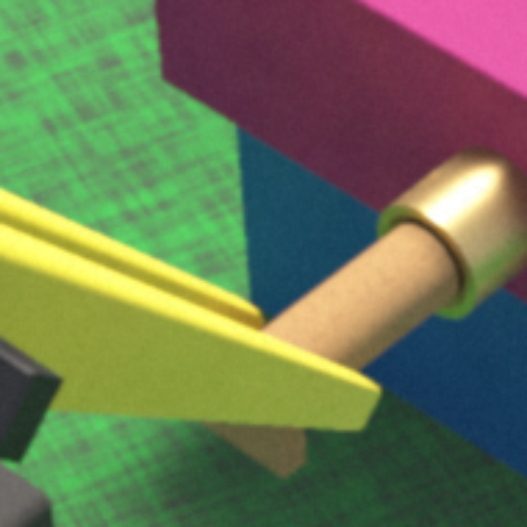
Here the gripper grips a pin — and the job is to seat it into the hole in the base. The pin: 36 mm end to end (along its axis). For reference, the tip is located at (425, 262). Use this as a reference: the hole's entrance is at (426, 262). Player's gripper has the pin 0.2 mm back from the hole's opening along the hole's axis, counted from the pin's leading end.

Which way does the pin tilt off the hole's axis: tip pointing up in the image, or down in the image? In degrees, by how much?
1° down
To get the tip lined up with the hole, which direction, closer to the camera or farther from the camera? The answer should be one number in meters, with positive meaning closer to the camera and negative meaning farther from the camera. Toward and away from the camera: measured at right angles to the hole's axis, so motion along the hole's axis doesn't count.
0.0000
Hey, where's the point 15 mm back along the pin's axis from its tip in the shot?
(348, 321)
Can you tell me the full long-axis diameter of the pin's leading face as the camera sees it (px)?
89
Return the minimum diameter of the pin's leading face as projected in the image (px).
46
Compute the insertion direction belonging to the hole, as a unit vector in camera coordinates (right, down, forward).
[0.69, -0.58, 0.44]
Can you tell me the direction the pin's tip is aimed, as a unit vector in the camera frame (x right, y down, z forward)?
[0.69, -0.57, 0.44]
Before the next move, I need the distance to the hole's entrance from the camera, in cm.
55.7 cm
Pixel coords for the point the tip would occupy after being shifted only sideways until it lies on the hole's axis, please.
(425, 262)
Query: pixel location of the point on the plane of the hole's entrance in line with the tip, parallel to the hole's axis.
(426, 261)
